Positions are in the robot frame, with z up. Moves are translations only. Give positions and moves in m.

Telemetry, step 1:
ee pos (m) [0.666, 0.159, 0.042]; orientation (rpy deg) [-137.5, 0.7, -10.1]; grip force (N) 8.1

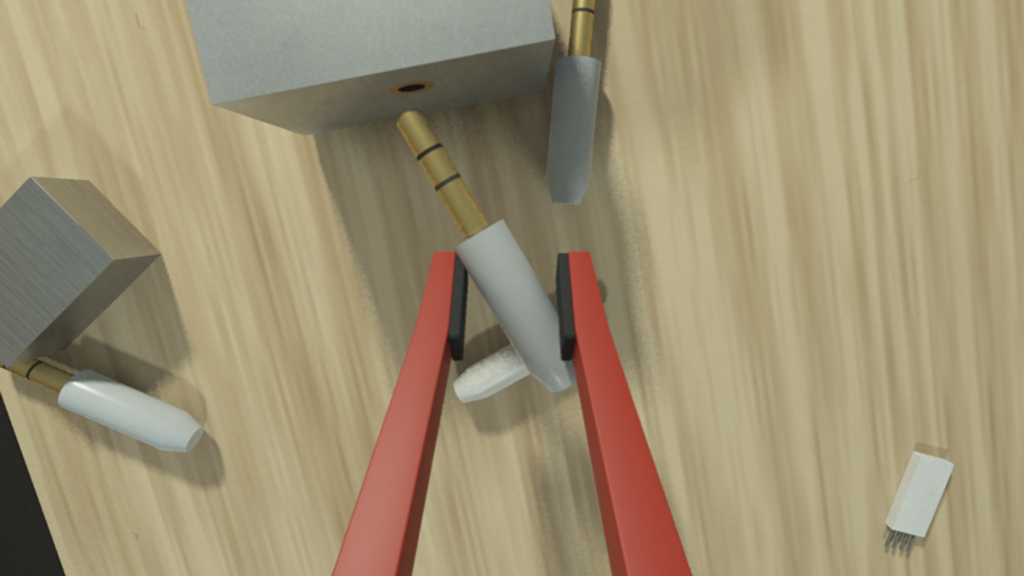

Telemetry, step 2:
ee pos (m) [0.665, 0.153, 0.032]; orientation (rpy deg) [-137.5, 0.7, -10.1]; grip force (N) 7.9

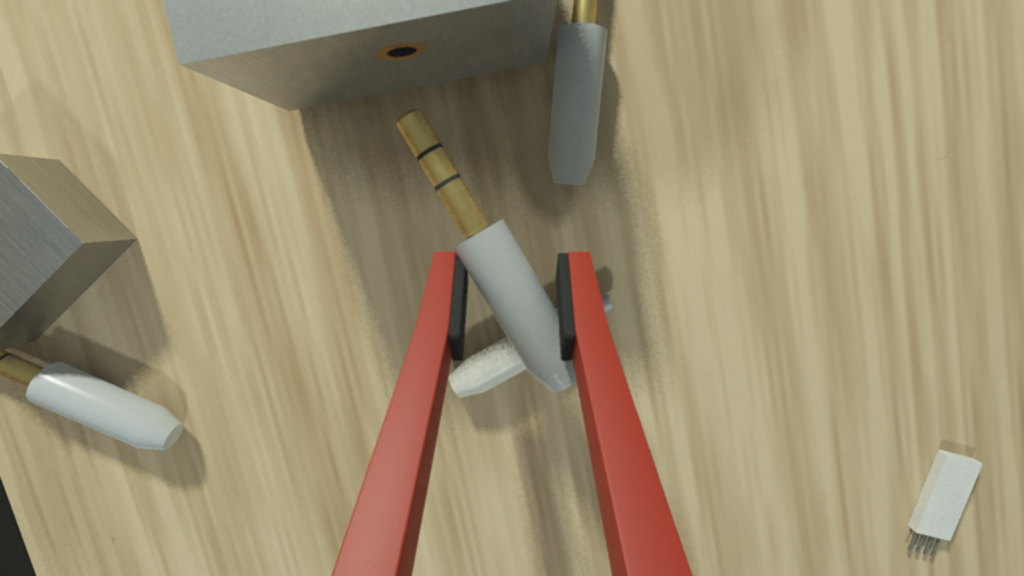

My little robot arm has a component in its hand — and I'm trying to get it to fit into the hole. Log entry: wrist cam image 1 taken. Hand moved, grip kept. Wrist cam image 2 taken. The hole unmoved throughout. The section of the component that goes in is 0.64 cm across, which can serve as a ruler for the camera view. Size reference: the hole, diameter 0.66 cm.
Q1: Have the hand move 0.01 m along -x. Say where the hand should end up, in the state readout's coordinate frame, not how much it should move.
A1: [0.655, 0.153, 0.032]
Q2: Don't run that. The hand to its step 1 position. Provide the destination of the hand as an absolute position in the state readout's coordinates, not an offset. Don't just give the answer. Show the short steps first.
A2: Now at [0.665, 0.153, 0.032]
Move by [0.001, 0.006, 0.010]
x: 0.665 + 0.001 = 0.666
y: 0.153 + 0.006 = 0.159
z: 0.032 + 0.010 = 0.042
Answer: [0.666, 0.159, 0.042]
